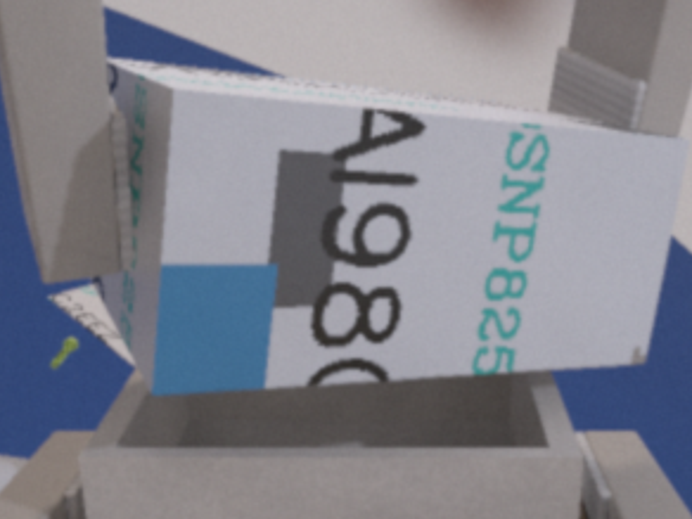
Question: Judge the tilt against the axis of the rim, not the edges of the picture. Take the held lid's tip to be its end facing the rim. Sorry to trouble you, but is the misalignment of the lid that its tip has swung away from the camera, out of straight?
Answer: No
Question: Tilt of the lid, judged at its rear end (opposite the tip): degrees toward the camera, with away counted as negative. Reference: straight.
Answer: -5°
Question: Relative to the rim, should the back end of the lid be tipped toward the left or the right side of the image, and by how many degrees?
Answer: Toward the left side, 8 degrees
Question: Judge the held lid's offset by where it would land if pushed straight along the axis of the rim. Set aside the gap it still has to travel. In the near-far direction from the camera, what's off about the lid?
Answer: It's too far from the camera.
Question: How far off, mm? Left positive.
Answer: -2.1 mm
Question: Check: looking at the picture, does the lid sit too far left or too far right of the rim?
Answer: Too far right
